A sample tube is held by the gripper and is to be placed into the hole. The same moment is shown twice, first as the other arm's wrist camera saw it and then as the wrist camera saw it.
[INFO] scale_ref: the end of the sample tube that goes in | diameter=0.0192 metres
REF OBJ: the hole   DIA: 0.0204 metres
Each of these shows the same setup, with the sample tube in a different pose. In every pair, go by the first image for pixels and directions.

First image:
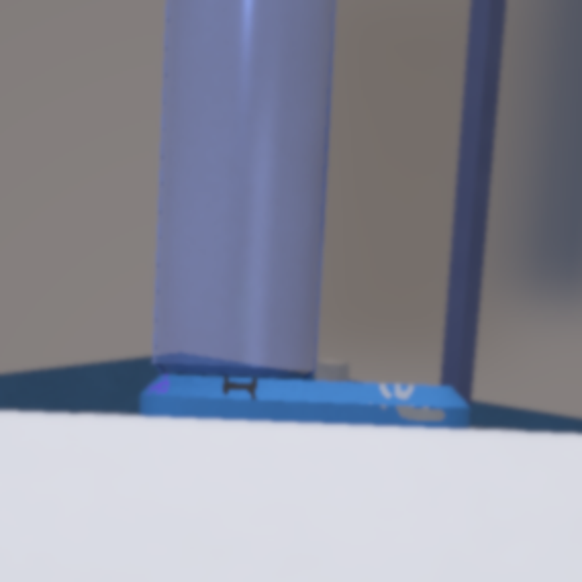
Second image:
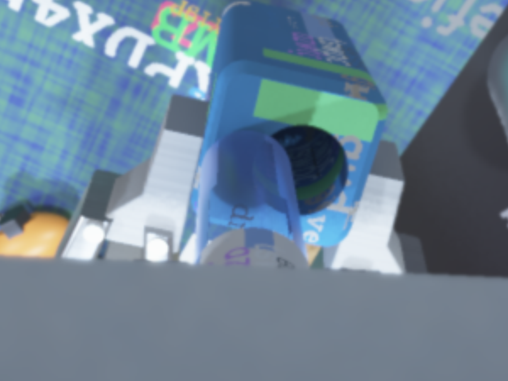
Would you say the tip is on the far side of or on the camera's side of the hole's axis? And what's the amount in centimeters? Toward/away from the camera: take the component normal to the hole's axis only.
0.31 cm to the camera's side
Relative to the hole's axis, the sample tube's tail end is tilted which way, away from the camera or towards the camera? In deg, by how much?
0°
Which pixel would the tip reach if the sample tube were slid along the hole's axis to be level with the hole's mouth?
(234, 377)

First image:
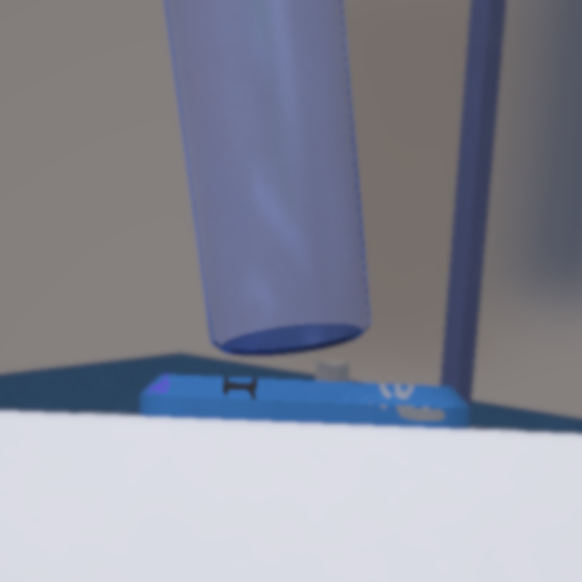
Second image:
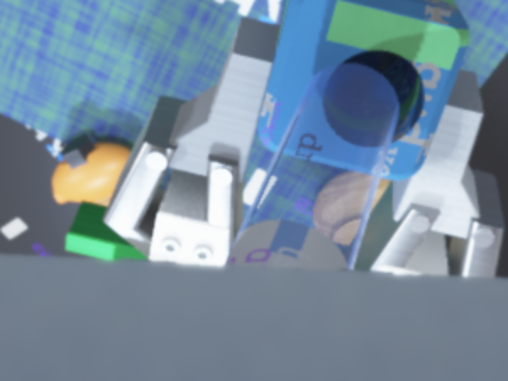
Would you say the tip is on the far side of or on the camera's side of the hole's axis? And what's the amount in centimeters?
0.08 cm to the camera's side
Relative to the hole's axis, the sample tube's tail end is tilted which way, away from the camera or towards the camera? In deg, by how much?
14° towards
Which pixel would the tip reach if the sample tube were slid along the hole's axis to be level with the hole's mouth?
(289, 379)

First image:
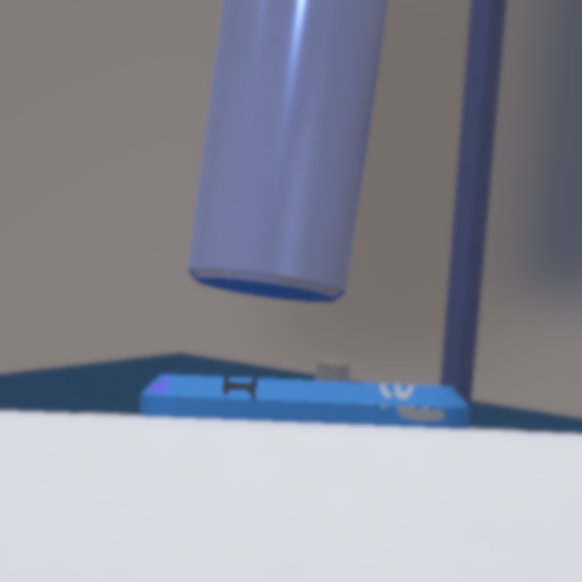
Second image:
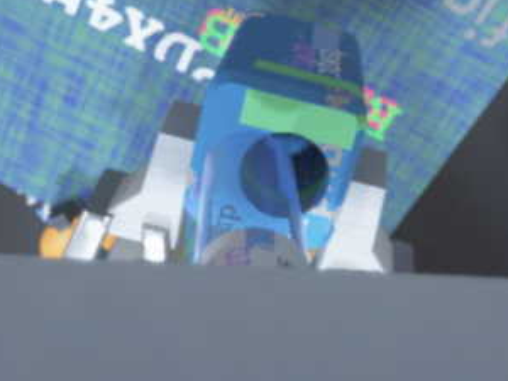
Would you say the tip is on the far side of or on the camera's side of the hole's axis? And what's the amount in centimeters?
0.22 cm to the far side
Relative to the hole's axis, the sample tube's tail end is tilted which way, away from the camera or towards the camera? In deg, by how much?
1° away
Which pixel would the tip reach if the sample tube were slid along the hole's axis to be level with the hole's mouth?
(262, 378)

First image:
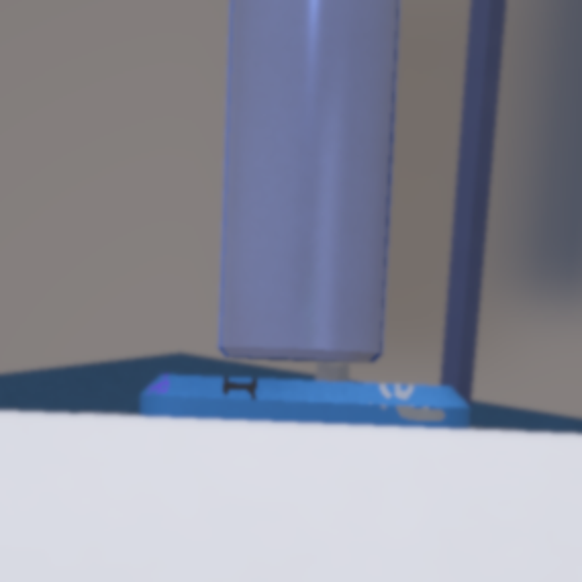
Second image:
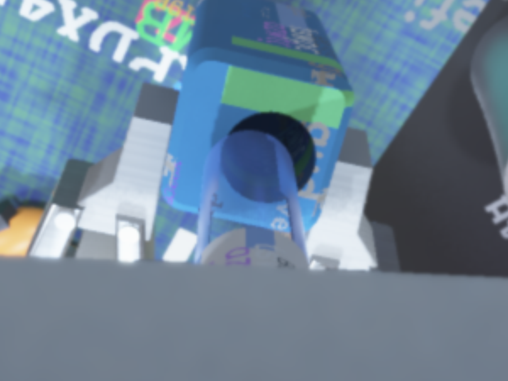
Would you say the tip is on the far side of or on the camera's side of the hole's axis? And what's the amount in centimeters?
0.36 cm to the camera's side
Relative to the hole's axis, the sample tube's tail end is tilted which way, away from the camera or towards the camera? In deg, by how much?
0°
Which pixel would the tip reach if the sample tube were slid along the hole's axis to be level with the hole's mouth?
(299, 380)

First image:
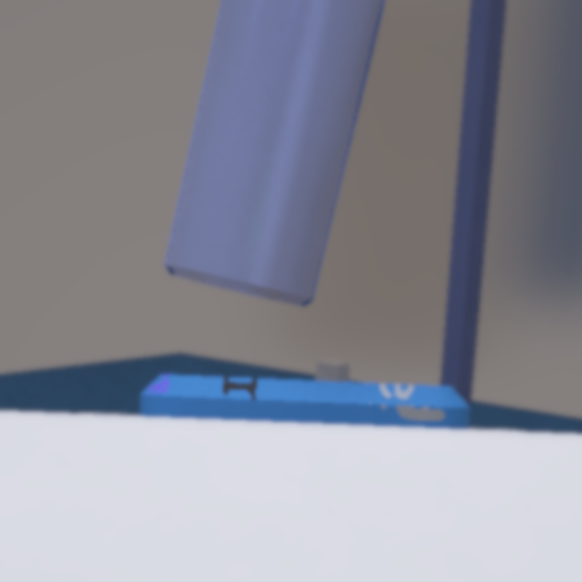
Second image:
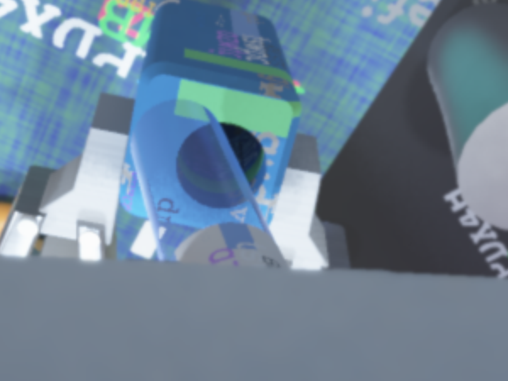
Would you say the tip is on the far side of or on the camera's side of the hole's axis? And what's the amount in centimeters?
0.70 cm to the far side
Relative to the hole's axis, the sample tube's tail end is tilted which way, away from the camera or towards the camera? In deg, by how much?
3° towards
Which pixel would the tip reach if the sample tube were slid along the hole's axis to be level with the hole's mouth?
(234, 377)
